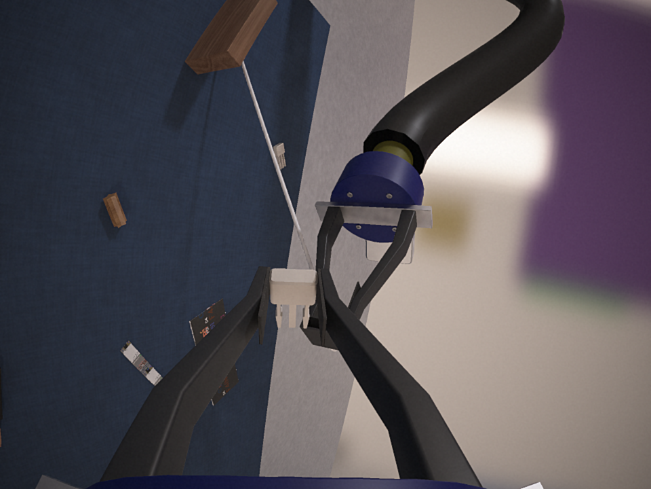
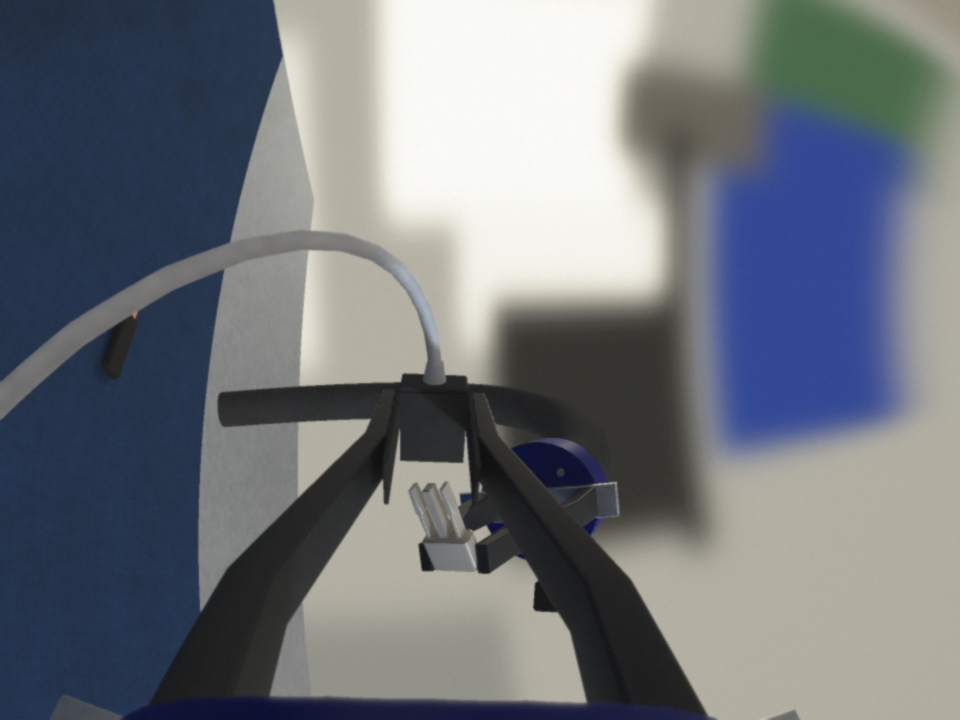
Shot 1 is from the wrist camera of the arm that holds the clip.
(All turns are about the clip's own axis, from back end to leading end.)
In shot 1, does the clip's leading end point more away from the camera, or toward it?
away

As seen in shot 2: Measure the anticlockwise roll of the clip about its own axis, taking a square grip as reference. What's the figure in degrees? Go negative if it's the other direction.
0.0
